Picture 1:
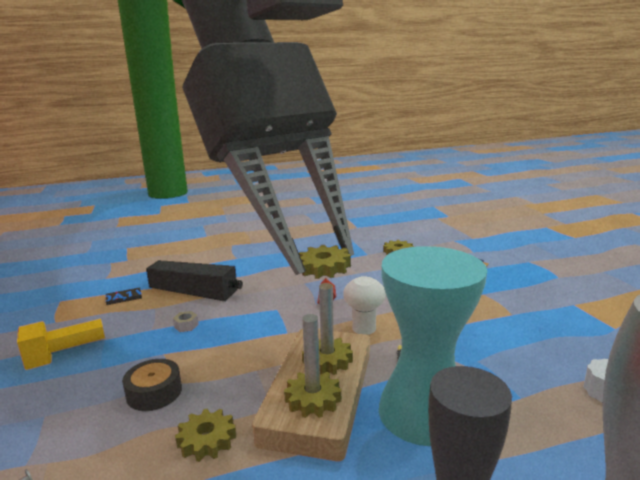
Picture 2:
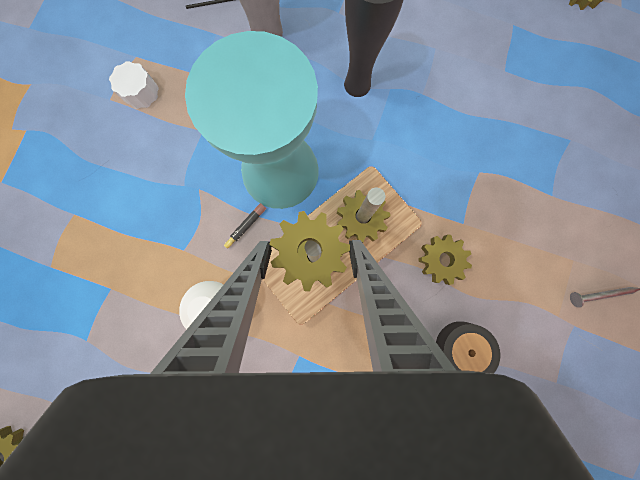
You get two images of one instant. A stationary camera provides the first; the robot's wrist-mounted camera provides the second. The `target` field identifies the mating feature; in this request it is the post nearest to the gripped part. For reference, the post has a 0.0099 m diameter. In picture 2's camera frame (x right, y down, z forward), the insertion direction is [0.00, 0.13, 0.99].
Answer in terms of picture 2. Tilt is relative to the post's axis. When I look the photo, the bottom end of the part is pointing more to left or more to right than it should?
left

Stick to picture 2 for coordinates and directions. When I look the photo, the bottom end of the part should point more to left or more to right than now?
right

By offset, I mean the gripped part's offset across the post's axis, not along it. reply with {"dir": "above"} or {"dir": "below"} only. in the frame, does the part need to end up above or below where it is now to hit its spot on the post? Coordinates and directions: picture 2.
{"dir": "above"}

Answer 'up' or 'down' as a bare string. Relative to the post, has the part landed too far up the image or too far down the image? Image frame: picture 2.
down

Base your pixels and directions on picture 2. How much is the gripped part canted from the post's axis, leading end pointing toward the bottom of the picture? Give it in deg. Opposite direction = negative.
0

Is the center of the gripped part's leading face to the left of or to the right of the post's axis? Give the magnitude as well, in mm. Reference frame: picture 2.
Left, 1.8 mm

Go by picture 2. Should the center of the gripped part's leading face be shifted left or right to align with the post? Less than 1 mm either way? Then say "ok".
Right
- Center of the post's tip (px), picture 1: (325, 286)
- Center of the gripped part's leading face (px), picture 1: (324, 266)
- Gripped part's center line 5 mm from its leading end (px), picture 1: (323, 260)
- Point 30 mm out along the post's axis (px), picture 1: (324, 246)
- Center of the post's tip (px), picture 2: (313, 247)
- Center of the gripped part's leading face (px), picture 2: (309, 252)
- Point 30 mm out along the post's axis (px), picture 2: (312, 240)
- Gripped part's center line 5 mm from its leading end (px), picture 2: (309, 251)
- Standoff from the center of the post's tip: 13.5 mm
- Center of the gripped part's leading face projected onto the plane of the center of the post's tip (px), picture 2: (310, 254)
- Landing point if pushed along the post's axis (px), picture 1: (324, 283)

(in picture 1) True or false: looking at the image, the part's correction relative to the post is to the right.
True

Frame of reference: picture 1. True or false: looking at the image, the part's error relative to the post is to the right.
False
